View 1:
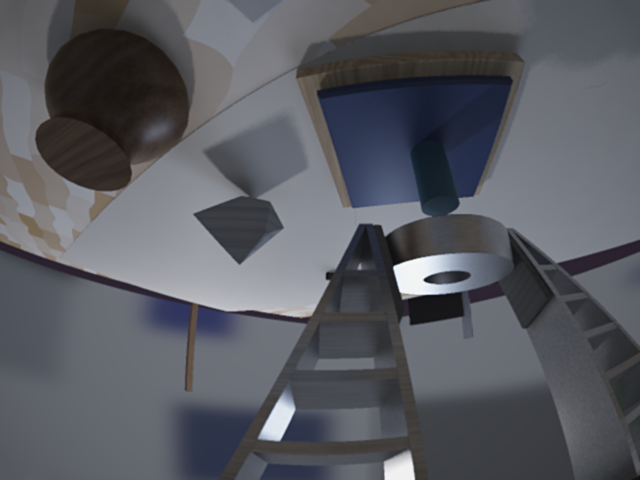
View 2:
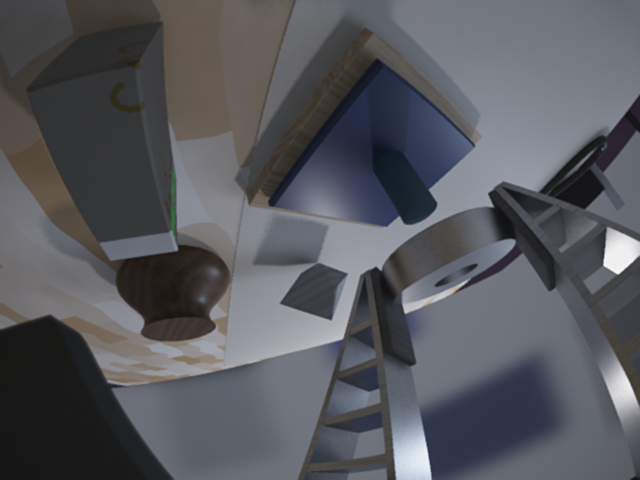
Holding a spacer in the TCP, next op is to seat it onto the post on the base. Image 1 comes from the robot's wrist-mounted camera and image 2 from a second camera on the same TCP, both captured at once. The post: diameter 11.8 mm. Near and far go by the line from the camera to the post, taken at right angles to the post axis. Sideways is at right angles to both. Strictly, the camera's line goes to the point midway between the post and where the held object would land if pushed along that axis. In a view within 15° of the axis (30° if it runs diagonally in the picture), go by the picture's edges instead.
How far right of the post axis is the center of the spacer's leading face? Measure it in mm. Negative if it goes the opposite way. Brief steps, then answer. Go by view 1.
Leading end at [443, 245], post at [440, 206]
Gap along the axis ≈ 10.8 mm
Pushed straight on, it lands at [437, 212]
Its miss has a component of 4.4 px left
Scale that way ≈ 3.27 px/mm
Offset = 4.4 / 3.27 = 1.3 mm
=> -1.3

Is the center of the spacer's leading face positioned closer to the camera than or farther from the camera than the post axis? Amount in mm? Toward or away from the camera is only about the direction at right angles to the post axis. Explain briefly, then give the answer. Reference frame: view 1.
View 1: leading end at [443, 245], post at [440, 206]
View 2: leading end at [442, 245], post at [420, 213]
Let g be the gap along the axis, d the offset away from view 1's camera, and s the offset to the right in view 1
s ≈ -1.3 mm
In view 1 it looks 11.1 mm out along the axis: 0.88 g + 0.47 d = 11.1
In view 2 it looks 0.7 mm across the axis (right is positive): 0.56 d + 0.83 s = 0.7
Solving: g = 10.9 mm, d = 3.2 mm
=> Farther, 3.2 mm

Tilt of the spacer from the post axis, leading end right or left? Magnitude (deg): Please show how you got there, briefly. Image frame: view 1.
Leading end at [443, 245]
10 mm back along its center line: [447, 279]
If it were straight, that would be at [448, 279]
The difference has a component of 1.9 px left
At about 3.54 px/mm, that's 1.9 / 3.54 = 0.5 mm
Its rear end leans asin(0.5 / 10) = 3° that way, so its leading end points right
=> Right, 3°
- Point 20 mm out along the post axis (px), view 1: [452, 272]
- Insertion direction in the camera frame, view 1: [0.00, -0.91, 0.41]
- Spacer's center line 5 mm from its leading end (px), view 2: [449, 260]
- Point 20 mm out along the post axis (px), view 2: [454, 272]
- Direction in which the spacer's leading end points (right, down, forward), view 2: [-0.27, -0.85, 0.45]
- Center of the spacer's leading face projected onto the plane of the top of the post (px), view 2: [424, 215]

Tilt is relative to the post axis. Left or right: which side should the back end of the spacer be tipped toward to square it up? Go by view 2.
Right

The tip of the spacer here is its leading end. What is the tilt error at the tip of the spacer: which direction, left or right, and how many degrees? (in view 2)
Right, 3°
